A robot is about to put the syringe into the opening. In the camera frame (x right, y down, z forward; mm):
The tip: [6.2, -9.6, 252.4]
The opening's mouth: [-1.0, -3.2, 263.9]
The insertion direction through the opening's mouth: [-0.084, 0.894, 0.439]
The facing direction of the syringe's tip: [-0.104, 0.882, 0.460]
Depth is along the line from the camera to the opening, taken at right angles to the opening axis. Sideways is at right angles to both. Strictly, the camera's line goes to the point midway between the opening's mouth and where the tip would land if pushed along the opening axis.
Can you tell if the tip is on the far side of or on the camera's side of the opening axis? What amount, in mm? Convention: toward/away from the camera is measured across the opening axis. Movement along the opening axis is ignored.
7 mm to the camera's side

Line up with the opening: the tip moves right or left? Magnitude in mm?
7 mm left

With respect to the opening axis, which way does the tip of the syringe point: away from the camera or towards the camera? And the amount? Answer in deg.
1° away

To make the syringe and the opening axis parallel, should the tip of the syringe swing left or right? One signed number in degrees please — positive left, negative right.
-1
